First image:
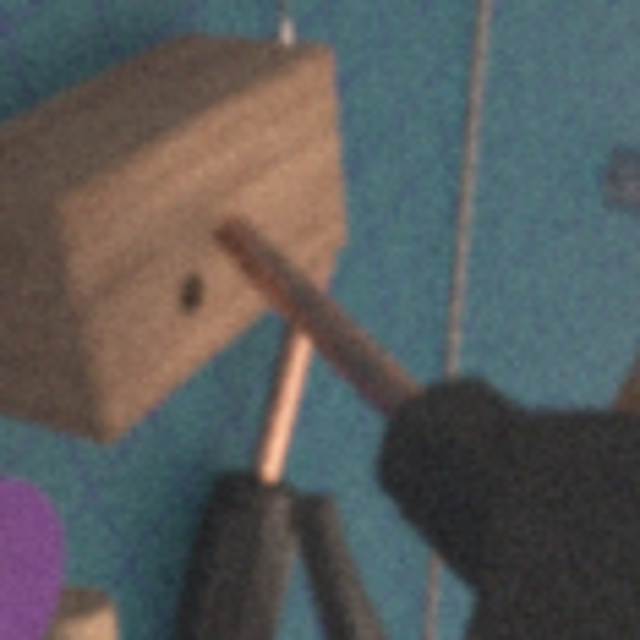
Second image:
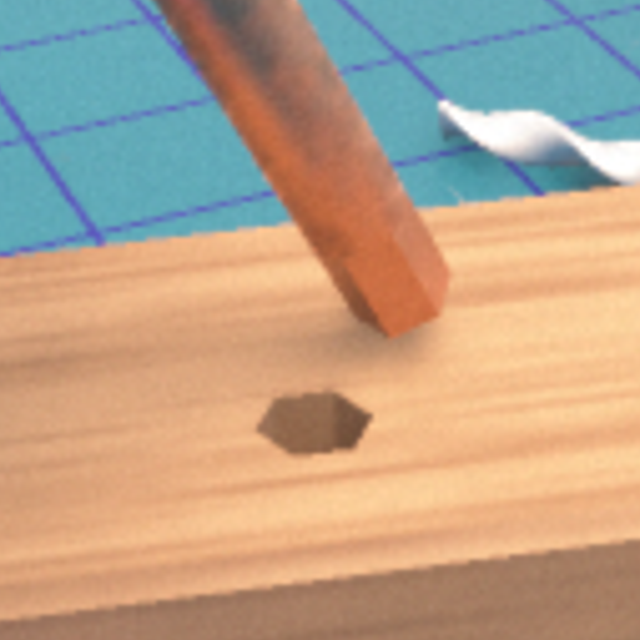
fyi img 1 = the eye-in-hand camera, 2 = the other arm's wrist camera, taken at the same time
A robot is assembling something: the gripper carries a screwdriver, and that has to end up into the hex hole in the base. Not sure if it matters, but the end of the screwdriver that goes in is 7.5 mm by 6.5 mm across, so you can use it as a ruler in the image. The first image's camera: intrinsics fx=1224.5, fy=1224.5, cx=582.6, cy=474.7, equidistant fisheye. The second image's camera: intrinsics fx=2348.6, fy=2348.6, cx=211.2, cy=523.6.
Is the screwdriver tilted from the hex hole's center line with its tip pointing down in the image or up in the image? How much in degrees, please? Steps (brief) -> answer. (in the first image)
Tip at [230, 230]
50 mm back along its center line: [403, 404]
If it were straight, that would be at [498, 279]
The difference has a component of 140.3 px down in the image
At about 6.71 px/mm, that's 140.3 / 6.71 = 20.9 mm
Its tail end leans asin(20.9 / 50) = 25° that way, so its tip points up in the image
=> Up, 25°
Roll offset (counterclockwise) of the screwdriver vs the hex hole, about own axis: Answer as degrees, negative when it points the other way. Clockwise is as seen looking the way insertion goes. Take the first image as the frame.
0
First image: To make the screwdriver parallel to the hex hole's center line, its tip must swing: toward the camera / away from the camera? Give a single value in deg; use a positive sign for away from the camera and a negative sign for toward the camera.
-15
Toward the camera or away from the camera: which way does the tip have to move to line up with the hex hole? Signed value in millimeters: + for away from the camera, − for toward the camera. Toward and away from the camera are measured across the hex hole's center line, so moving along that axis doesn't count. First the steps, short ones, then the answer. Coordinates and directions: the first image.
The first image: tip at [230, 230], hex hole at [191, 294]
The second image: tip at [405, 299], hex hole at [314, 423]
Let g be the gap along the axis, d the offset away from the first image's camera, and s the offset downward in the first image
s ≈ -11.8 mm
In the first image it looks 4.1 mm out along the axis: 0.81 g + 0.58 d + 0.02 s = 4.1
In the second image it looks 6.7 mm across the axis (right is positive): 0.93 d - 0.37 s = 6.7
Solving: g = 3.6 mm, d = 2.5 mm
=> -2.5
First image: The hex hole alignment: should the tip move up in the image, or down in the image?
Down
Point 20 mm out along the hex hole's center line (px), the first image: [289, 314]
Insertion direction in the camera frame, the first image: [-0.93, -0.23, 0.28]
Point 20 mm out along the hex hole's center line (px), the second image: [309, 165]
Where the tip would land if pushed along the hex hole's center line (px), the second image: [405, 341]
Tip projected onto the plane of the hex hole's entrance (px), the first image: [213, 227]
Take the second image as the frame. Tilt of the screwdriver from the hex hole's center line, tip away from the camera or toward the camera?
Away
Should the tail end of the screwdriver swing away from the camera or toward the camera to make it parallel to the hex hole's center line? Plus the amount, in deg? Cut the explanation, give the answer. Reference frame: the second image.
Away, 19°
